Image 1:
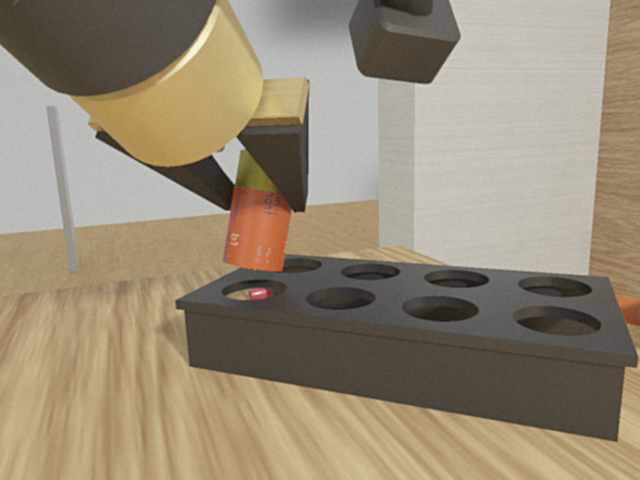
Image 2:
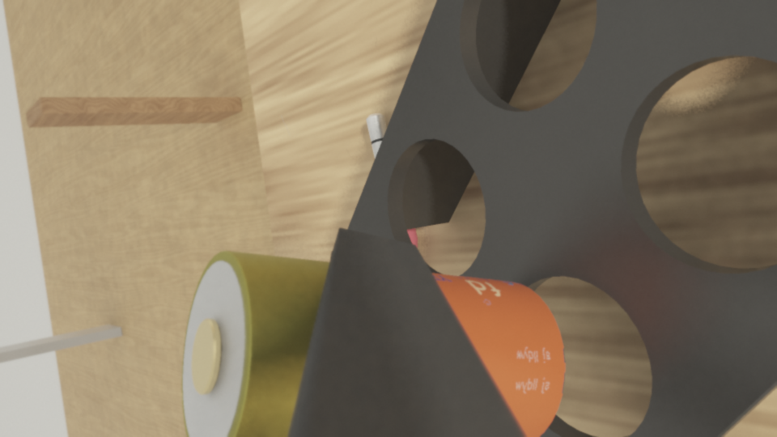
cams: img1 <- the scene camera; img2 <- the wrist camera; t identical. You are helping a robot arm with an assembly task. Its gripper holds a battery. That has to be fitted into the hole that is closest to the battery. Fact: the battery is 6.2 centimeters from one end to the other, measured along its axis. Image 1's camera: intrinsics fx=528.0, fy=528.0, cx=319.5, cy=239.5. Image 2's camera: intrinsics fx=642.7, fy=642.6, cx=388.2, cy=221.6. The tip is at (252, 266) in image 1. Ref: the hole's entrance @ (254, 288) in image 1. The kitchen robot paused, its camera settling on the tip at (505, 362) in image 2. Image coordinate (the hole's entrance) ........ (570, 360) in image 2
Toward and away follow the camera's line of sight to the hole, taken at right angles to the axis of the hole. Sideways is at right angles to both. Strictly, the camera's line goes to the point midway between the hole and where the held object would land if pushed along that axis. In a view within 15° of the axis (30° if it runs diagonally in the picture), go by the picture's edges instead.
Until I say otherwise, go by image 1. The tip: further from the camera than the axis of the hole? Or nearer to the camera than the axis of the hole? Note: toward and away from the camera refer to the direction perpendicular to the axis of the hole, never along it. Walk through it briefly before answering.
Image 1: tip at (252, 266), hole at (254, 288)
Image 2: tip at (505, 362), hole at (570, 360)
Let g be the gap along the axis, d the offset away from image 1's camera, and s the offset to the right in image 1
s ≈ -0.5 mm
In image 1 it looks 12.4 mm out along the axis: 0.95 g + 0.3 d = 12.4
In image 2 it looks -4.8 mm across the axis (down is positive): -0.6 d - 0.8 s = -4.8
Solving: g = 10.3 mm, d = 8.7 mm
So: Further
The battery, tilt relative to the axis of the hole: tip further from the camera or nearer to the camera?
Nearer
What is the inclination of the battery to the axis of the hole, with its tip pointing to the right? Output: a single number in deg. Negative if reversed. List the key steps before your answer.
Tip at (252, 266)
30 mm back along its center line: (261, 211)
If it were straight, that would be at (248, 211)
The difference has a component of 12.5 px to the right
At about 1.87 px/mm, that's 12.5 / 1.87 = 6.7 mm
Its back end leans asin(6.7 / 30) = 13° that way, so its tip points to the left
So: -13
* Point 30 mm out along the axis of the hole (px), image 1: (251, 234)
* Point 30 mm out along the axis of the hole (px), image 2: (468, 404)
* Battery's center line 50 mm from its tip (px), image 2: (276, 357)
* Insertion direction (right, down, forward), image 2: [0.77, -0.12, 0.62]
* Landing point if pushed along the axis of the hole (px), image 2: (536, 350)
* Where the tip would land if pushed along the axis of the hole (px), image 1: (253, 284)
